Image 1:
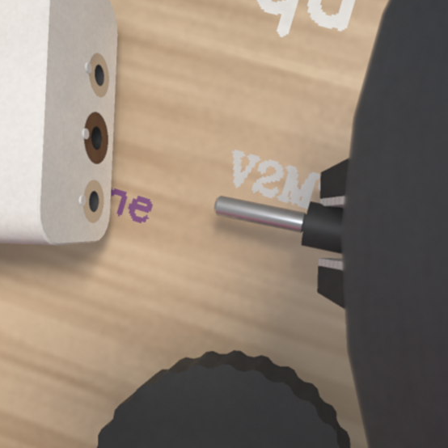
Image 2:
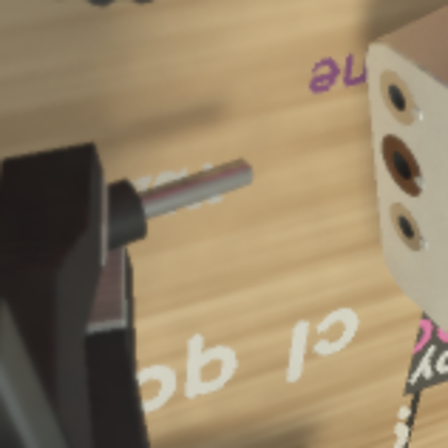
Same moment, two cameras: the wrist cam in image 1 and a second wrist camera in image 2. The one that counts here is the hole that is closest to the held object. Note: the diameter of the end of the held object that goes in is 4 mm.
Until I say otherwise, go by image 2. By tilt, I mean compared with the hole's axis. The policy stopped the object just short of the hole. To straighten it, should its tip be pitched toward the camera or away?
Its tip should be pitched toward the camera.
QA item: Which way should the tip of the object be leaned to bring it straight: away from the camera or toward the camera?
The tip should be leaned 6.8° toward the camera.
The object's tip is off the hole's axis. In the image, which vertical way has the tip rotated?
Down
